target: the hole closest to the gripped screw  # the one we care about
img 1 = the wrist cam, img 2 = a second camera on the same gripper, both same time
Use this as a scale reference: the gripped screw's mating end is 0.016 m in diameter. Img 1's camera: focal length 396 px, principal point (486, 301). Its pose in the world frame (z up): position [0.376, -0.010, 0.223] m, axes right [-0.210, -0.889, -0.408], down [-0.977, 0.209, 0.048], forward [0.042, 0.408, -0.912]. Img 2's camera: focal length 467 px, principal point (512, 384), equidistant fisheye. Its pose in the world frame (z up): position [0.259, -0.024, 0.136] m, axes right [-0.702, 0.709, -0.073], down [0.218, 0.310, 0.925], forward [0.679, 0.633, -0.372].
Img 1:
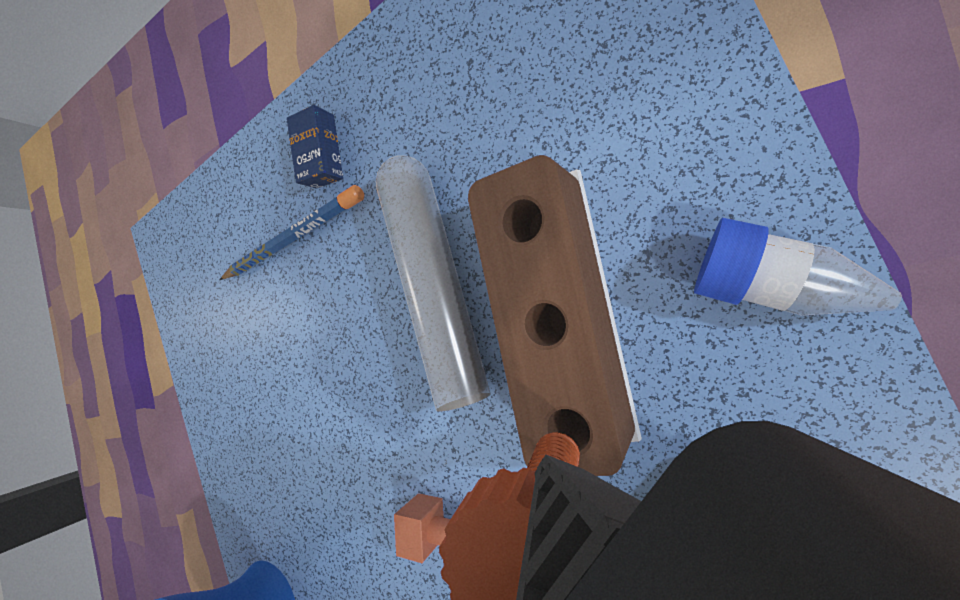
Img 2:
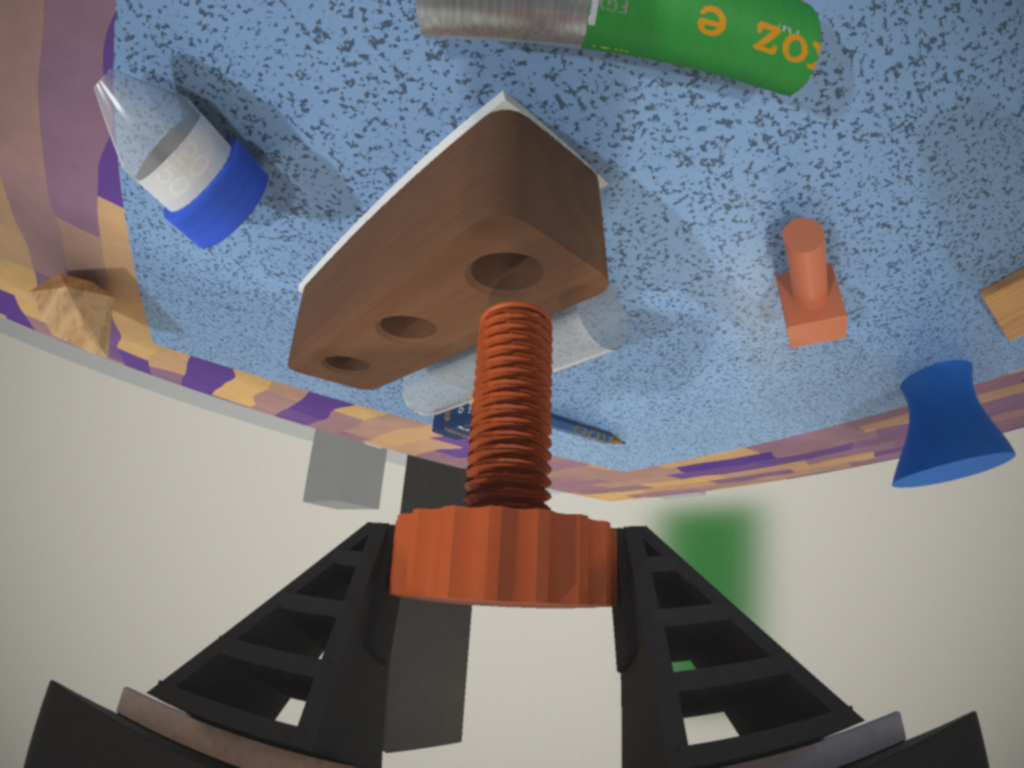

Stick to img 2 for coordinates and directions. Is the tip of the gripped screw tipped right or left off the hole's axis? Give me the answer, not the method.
Right
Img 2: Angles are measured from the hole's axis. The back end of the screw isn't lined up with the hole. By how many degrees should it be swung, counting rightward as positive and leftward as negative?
+2°
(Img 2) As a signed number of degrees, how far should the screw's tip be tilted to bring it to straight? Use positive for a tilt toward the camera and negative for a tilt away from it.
+10°
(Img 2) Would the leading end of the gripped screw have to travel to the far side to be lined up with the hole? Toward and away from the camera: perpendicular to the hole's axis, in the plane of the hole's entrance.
Yes
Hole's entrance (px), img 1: (567, 431)
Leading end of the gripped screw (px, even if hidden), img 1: (557, 452)
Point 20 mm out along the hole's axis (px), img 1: (550, 452)
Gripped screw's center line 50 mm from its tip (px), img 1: (525, 554)
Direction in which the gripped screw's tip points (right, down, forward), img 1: [0.33, -0.13, 0.94]
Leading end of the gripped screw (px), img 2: (516, 321)
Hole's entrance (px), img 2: (507, 276)
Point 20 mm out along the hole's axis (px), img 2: (504, 356)
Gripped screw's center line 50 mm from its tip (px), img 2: (504, 560)
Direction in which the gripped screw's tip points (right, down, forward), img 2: [0.04, -0.88, 0.48]
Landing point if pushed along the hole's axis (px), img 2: (517, 272)
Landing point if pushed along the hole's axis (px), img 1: (568, 439)
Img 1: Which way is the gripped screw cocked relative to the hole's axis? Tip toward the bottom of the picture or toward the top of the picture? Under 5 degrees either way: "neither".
neither
